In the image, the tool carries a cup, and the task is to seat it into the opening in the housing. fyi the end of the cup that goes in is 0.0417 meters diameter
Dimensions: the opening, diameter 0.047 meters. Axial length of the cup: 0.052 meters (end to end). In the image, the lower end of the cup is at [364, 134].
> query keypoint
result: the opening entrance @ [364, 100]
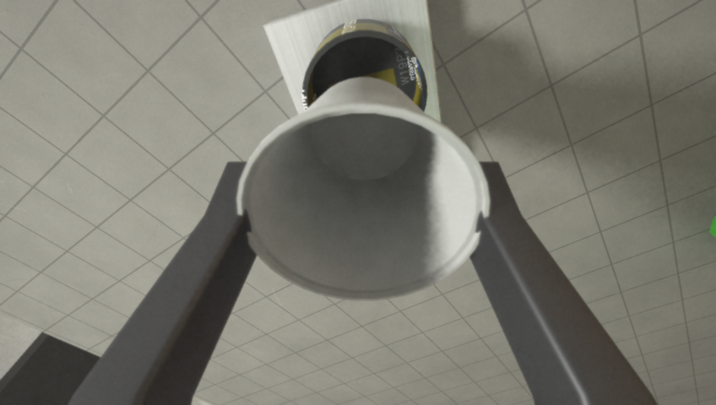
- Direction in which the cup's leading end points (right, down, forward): [0.01, -0.60, 0.80]
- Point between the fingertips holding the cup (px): [362, 181]
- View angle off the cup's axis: 25°
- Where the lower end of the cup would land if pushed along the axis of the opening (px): [364, 115]

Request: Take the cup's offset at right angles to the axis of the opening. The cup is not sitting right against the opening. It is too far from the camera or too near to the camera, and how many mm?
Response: Too far from the camera, by 6.7 mm.
